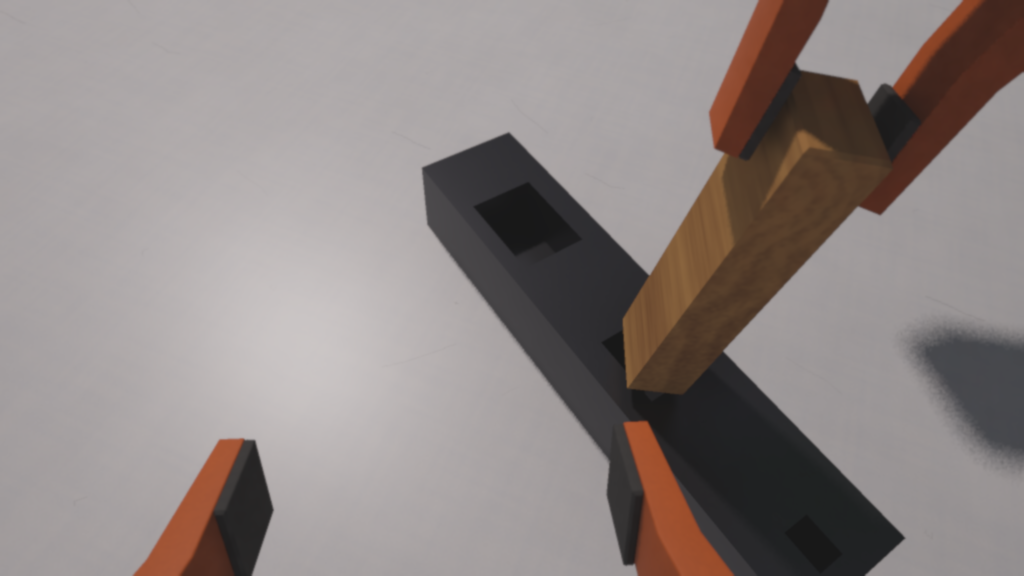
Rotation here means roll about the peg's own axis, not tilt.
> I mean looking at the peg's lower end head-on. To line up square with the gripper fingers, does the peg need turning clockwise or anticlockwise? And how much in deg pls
14° anticlockwise
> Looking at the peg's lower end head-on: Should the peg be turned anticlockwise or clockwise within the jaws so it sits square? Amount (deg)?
14° anticlockwise
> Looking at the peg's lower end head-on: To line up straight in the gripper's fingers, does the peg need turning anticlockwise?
yes
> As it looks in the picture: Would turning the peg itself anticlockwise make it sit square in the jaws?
no
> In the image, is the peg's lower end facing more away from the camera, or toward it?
away
